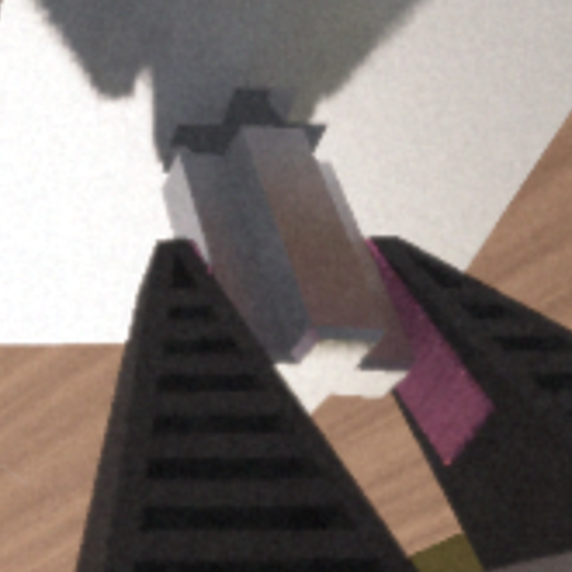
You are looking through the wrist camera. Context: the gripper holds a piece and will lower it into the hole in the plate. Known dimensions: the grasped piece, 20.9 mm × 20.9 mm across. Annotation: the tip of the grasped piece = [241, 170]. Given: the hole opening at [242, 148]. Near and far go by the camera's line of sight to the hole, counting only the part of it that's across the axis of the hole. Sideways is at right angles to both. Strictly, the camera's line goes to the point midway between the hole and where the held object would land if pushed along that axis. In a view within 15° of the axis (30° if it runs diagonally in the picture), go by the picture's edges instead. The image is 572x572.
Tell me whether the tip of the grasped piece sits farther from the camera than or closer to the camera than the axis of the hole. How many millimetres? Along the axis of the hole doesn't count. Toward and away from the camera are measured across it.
0 mm
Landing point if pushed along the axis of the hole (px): [232, 156]
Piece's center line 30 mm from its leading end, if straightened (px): [344, 332]
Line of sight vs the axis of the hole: 47.3°

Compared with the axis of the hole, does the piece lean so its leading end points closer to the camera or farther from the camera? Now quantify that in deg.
Closer, 4.0°

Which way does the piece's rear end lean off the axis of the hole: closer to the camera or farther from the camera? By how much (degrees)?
Farther, 4.0°
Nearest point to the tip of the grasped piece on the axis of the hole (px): [251, 162]

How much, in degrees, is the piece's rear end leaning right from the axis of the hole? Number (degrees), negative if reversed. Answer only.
-10.0

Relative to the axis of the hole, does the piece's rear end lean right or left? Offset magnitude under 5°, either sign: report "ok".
Left
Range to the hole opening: 16.3 cm

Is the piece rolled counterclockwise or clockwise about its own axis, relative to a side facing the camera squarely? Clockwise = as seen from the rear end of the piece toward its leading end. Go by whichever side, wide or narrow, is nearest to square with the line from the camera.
Clockwise
